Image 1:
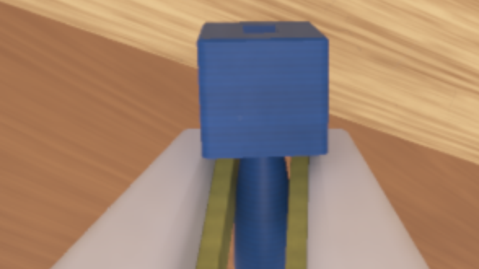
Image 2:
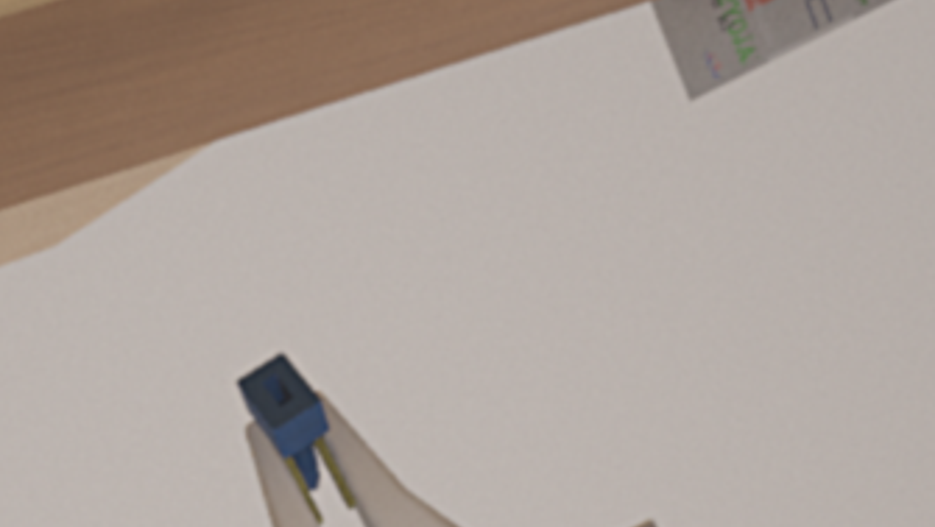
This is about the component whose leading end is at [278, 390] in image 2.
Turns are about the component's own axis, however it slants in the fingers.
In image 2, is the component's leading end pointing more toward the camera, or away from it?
Toward

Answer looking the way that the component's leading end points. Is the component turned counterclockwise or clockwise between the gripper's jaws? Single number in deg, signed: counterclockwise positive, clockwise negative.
-6.6

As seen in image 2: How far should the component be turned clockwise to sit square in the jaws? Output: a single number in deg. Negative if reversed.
6.6
